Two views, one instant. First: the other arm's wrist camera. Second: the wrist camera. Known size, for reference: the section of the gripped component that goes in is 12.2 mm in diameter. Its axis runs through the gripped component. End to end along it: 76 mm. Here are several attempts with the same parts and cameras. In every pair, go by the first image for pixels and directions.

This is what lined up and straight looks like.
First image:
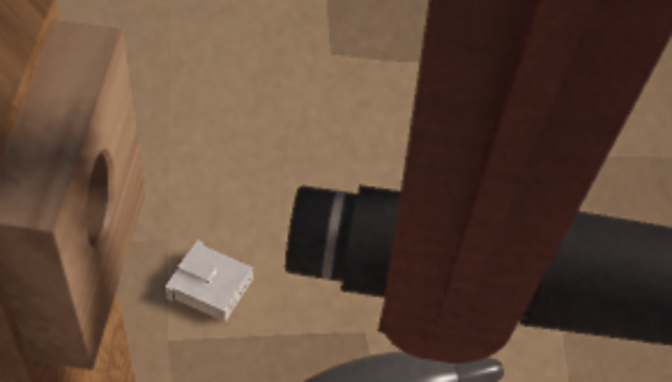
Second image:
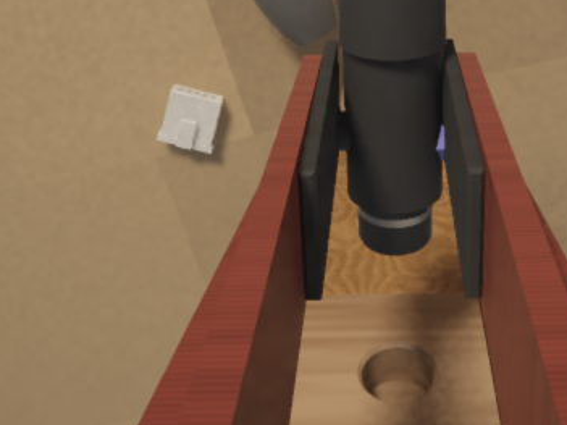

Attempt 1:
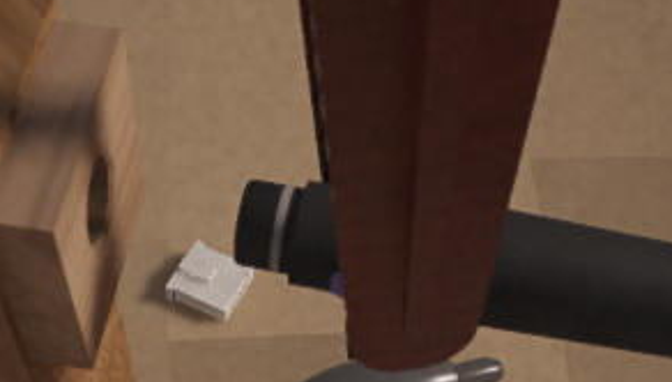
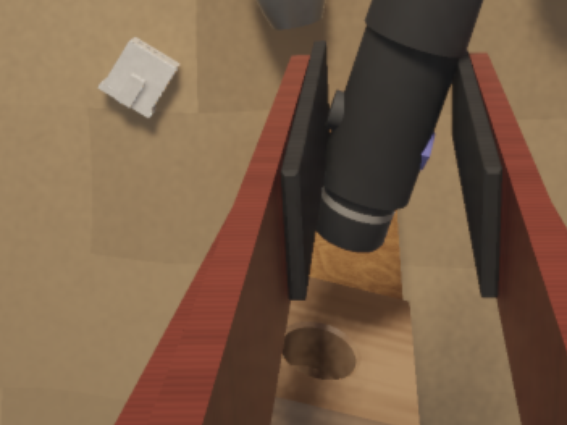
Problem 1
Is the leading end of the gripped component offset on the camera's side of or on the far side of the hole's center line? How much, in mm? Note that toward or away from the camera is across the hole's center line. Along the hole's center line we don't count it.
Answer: far side, 1.6 mm
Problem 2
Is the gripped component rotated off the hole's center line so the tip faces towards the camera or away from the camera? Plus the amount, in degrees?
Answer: away, 2 degrees
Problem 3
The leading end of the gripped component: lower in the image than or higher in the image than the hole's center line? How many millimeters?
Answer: 0.0 mm
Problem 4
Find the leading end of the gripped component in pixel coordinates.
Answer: [242, 222]
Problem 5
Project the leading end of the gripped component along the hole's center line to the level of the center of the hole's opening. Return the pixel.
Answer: [103, 200]

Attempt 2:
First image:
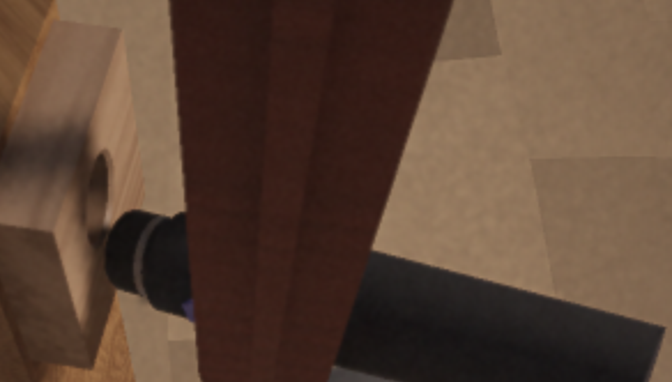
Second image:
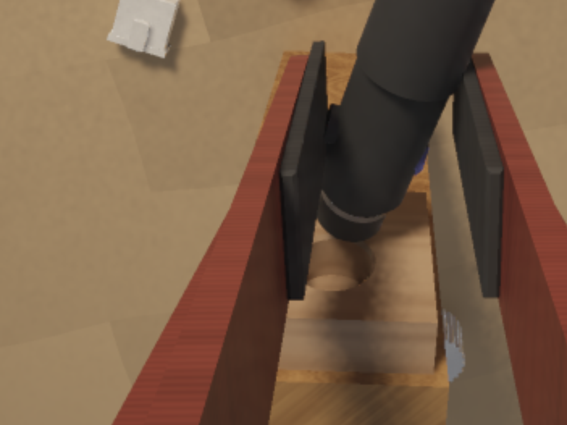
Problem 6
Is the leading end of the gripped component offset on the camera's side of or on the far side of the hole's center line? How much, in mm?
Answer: far side, 5.1 mm
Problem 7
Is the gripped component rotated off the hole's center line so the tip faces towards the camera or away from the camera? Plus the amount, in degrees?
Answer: away, 19 degrees
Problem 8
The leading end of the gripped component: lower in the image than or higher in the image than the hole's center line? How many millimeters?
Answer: lower, 6.4 mm
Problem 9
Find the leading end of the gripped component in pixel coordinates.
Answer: [126, 249]
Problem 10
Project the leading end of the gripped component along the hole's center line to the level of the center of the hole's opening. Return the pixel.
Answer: [104, 246]

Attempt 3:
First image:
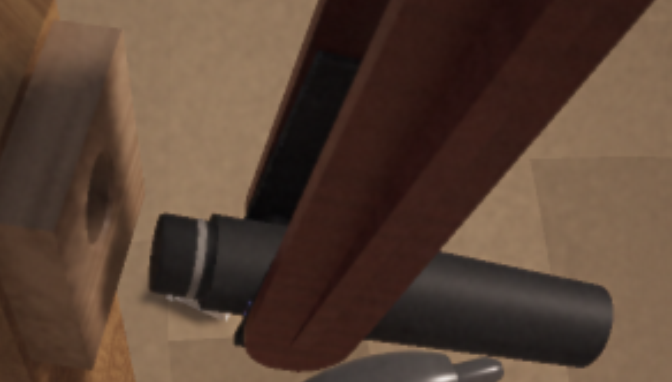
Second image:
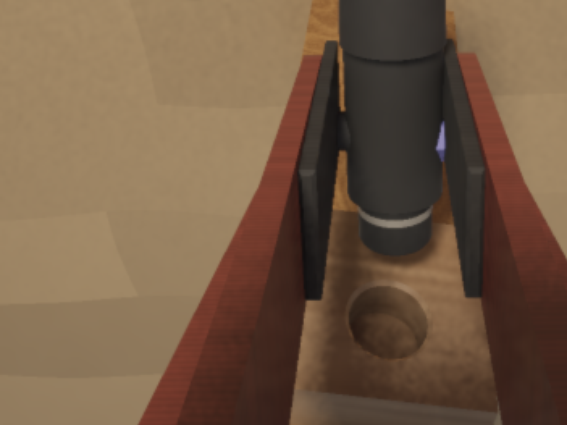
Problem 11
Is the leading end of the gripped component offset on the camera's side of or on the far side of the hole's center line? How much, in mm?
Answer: far side, 8.8 mm
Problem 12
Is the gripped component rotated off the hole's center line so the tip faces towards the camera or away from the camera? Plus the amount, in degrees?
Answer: towards, 19 degrees
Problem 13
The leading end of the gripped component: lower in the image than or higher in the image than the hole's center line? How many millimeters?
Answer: lower, 6.3 mm
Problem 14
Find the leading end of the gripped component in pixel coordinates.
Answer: [155, 252]
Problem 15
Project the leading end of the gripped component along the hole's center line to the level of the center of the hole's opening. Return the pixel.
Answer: [111, 245]

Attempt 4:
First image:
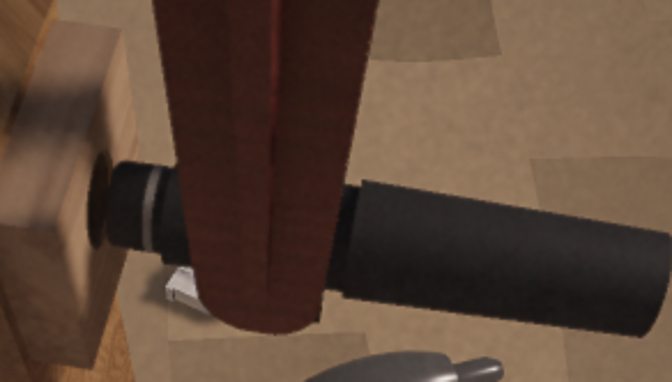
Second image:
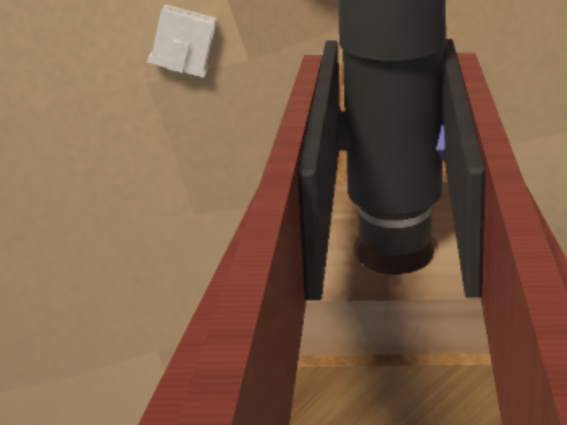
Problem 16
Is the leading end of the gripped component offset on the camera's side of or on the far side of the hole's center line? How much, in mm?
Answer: far side, 0.2 mm
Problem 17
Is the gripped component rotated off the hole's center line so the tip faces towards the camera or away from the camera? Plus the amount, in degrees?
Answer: 0 degrees
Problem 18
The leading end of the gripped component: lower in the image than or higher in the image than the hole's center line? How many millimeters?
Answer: lower, 0.1 mm
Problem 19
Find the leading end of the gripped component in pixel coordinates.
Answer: [116, 203]
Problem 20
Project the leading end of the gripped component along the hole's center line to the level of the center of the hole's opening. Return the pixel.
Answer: [101, 201]
